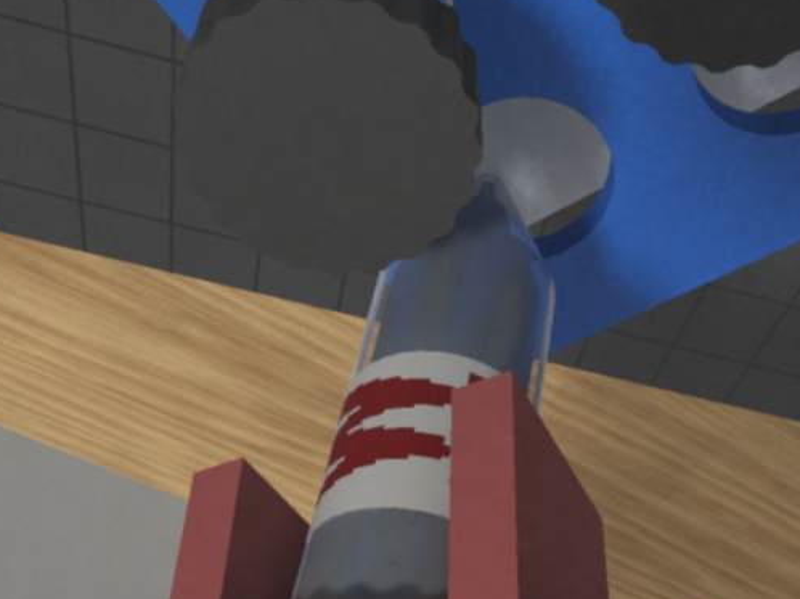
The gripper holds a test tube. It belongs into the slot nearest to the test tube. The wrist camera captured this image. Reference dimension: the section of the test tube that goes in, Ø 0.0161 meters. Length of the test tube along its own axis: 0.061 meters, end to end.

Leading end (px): x=487, y=190
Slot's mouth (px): x=521, y=185
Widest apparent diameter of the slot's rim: 186 px
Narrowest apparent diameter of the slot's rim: 163 px
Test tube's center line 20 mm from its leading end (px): x=458, y=335
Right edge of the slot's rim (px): x=614, y=178
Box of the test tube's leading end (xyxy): [467, 173, 507, 207]
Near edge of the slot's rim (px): x=517, y=97
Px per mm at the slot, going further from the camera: 8.6
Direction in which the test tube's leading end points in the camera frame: [0.14, -0.82, 0.55]
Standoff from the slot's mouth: 5.1 mm
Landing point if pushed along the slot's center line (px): x=486, y=161
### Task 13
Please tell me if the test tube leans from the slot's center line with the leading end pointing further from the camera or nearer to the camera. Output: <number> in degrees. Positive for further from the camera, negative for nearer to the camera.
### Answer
-4
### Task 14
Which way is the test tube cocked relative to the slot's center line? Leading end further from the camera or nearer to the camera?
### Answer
Nearer
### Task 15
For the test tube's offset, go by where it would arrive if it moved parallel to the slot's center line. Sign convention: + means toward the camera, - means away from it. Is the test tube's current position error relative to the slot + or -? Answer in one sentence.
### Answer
The error is +.
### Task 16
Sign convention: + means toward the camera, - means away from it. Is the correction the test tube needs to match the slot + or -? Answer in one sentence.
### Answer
The correction is -.
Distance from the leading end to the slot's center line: 4.6 mm
